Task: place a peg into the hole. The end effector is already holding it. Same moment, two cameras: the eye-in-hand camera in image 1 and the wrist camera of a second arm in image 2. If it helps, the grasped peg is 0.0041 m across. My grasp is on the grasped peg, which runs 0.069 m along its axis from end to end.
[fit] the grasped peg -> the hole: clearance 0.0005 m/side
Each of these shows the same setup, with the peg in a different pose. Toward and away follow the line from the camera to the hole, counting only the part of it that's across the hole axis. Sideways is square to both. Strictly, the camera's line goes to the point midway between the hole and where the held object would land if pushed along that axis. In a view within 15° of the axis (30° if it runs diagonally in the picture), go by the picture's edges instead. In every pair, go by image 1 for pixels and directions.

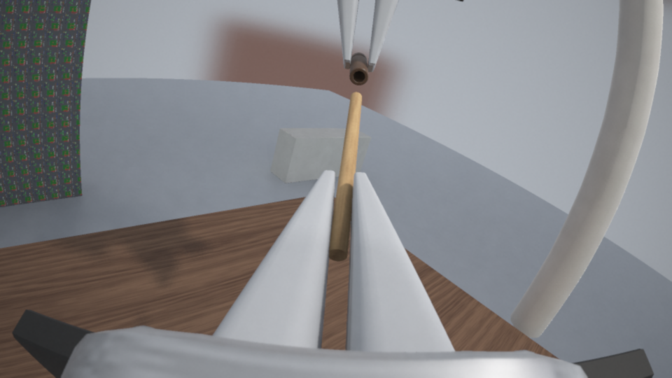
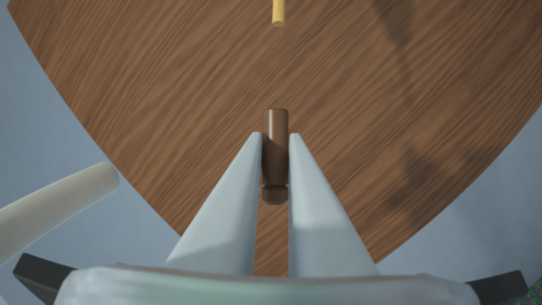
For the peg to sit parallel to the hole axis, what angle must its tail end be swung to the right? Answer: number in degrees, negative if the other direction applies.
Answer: 3

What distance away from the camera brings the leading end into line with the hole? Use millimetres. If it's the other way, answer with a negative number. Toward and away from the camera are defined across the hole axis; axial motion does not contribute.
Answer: 1

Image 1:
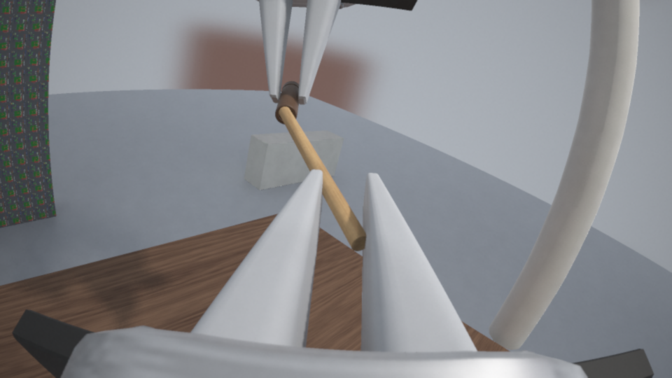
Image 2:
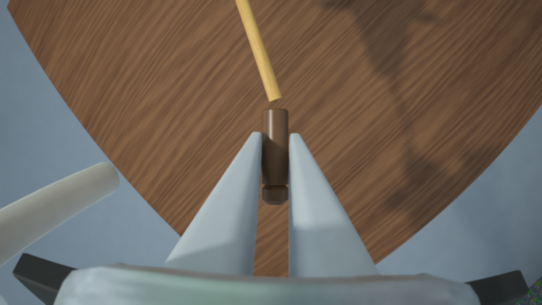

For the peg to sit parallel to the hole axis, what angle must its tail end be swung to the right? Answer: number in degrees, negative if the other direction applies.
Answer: -17

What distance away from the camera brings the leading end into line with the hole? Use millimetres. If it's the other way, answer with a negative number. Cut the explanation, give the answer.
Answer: 2

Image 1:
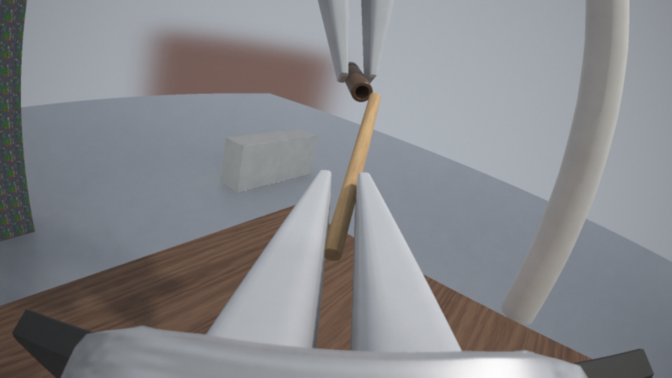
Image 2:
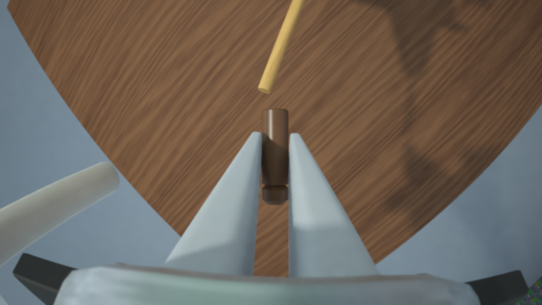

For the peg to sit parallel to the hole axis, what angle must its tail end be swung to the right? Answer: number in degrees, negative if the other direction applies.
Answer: 20

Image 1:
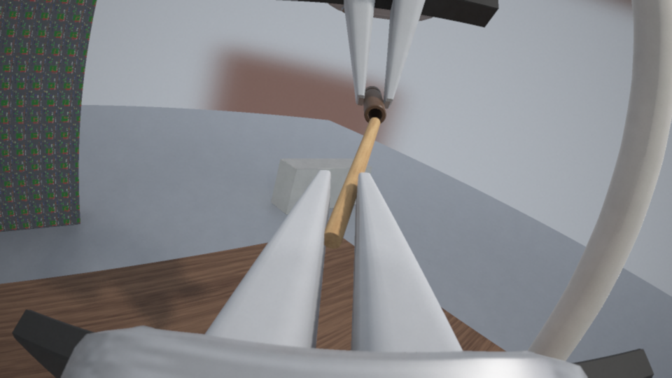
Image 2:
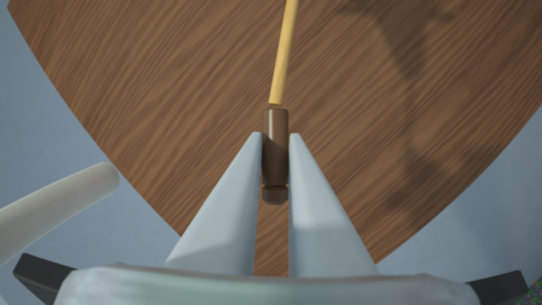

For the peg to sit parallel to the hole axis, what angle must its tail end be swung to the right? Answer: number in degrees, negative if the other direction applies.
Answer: 9

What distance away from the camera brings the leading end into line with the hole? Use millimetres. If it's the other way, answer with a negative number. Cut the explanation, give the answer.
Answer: -2

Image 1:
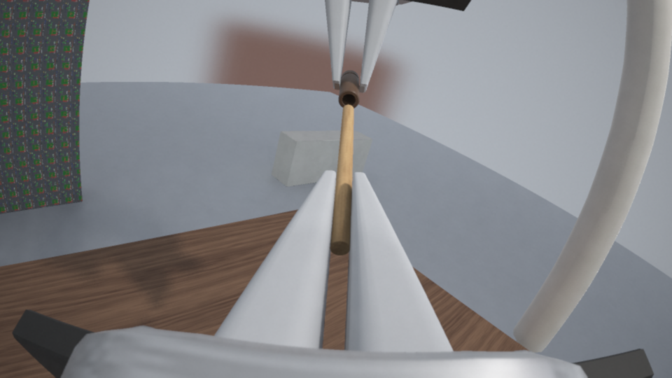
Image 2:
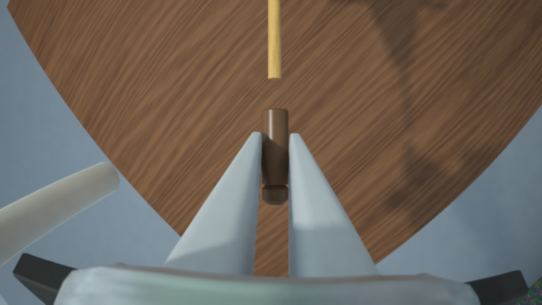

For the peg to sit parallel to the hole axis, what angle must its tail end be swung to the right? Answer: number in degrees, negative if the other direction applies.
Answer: 0

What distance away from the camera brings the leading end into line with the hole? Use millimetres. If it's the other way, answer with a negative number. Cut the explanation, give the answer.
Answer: 0
